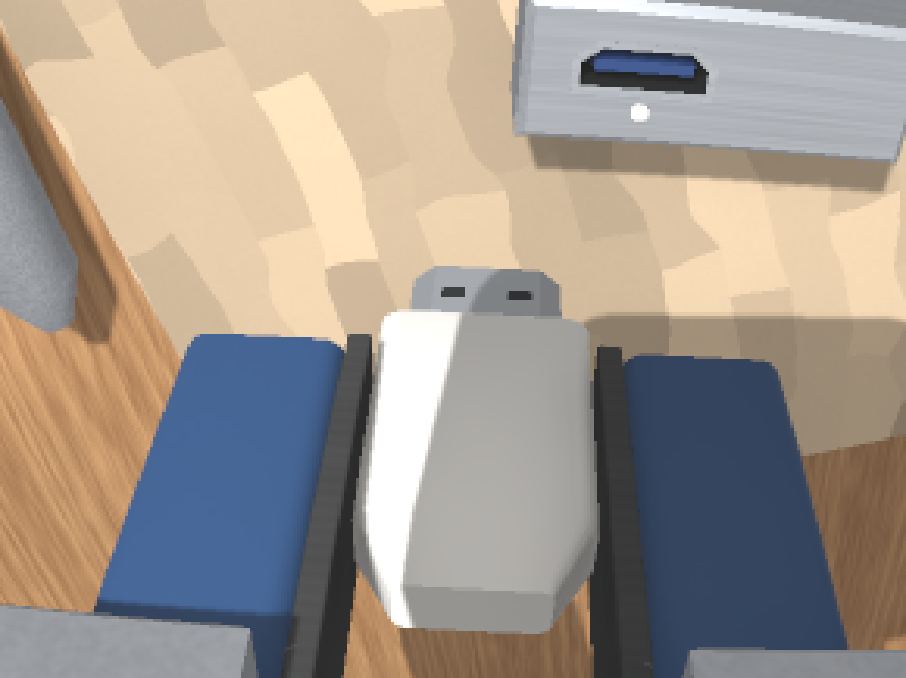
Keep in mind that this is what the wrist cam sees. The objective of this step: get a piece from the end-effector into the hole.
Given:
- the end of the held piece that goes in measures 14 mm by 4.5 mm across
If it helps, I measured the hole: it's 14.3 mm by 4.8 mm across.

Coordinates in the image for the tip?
(487, 285)
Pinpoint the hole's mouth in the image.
(645, 70)
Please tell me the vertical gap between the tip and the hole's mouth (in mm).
26.0
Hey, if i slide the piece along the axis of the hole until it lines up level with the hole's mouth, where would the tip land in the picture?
(484, 145)
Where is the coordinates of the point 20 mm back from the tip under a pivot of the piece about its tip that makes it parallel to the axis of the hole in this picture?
(490, 433)
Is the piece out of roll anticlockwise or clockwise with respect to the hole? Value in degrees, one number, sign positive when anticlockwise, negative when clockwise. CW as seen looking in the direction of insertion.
1
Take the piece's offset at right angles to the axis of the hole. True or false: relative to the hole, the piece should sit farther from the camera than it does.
False
